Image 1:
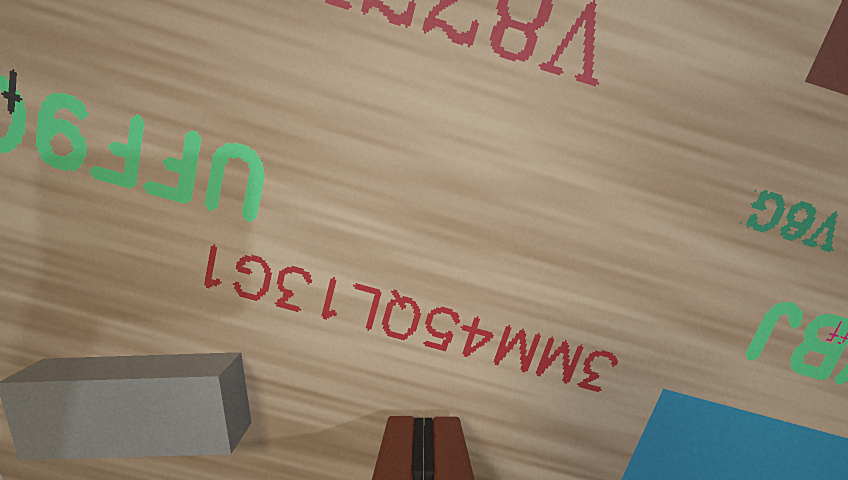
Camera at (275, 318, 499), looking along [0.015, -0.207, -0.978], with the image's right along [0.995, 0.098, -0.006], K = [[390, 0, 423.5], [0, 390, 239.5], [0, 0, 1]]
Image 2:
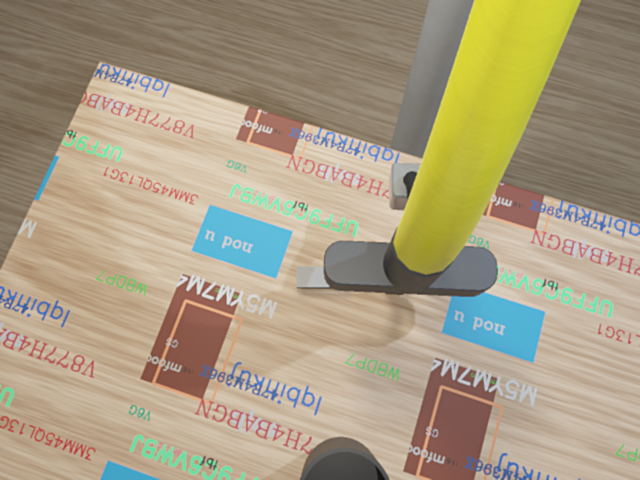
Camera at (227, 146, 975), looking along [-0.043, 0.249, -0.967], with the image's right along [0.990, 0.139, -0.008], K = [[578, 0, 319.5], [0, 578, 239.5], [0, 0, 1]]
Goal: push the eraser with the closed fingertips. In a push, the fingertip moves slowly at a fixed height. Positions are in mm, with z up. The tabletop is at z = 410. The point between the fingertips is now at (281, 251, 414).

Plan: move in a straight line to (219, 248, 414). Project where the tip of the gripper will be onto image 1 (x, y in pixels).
(175, 422)

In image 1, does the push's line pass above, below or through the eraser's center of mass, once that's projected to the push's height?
Below it

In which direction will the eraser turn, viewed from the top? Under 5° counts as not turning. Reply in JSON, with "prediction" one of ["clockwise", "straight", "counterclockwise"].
{"prediction": "clockwise"}
